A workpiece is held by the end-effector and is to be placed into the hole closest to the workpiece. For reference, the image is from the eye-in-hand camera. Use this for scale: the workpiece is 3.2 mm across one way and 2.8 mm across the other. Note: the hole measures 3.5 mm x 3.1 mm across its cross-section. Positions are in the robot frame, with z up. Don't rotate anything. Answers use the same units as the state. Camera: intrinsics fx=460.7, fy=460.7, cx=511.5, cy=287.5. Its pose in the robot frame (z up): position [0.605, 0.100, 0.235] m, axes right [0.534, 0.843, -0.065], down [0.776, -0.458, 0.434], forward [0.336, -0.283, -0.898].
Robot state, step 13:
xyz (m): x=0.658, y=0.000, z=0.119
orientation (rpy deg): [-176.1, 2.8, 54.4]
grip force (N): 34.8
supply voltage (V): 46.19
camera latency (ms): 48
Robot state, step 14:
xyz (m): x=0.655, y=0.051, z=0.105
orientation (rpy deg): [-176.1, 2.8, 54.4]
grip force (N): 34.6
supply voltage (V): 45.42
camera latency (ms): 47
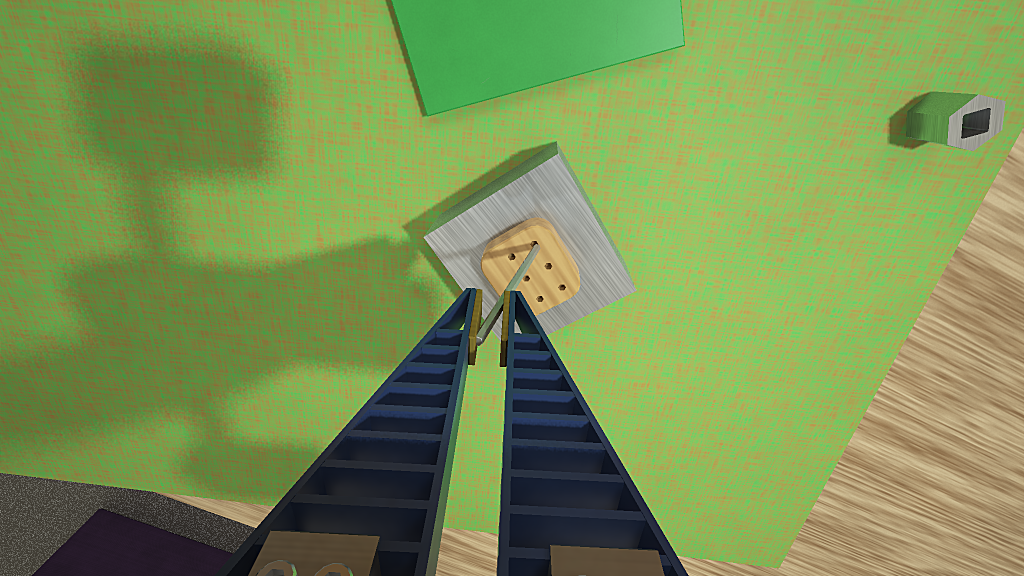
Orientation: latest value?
[-176.1, 2.8, 54.4]

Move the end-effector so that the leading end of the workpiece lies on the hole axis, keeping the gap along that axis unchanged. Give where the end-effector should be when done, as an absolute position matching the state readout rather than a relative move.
x=0.654, y=0.050, z=0.105

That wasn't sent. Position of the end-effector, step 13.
x=0.658, y=0.000, z=0.119
